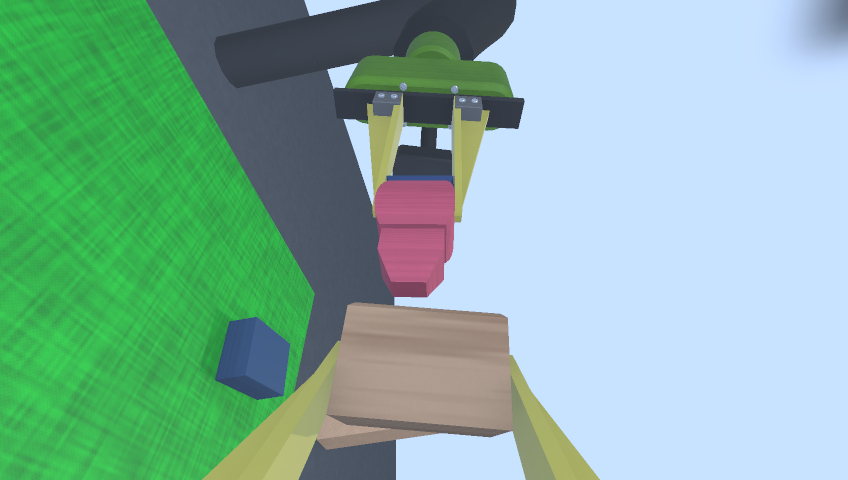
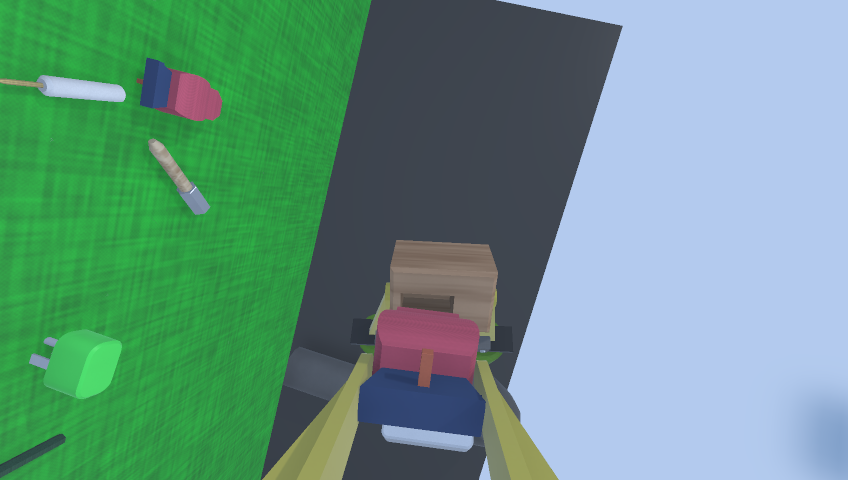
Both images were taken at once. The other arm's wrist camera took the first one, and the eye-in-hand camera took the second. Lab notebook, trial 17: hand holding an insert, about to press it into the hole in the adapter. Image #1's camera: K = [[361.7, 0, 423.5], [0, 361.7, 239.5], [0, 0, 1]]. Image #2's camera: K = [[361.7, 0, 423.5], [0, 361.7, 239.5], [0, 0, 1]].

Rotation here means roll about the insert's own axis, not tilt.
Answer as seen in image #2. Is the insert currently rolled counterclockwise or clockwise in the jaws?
Clockwise

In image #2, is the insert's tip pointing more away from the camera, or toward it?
Away

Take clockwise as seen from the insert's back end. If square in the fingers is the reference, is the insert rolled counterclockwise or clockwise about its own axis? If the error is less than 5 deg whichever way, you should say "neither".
neither
